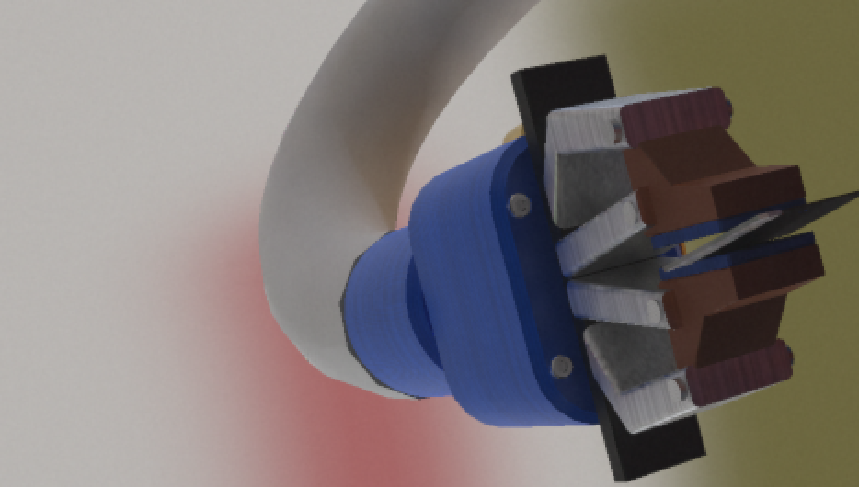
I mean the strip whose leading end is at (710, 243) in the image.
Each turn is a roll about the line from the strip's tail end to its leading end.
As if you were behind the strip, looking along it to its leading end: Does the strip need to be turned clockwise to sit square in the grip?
no
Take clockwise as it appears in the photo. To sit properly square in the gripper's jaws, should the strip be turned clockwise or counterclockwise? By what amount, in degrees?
13.7 degrees clockwise
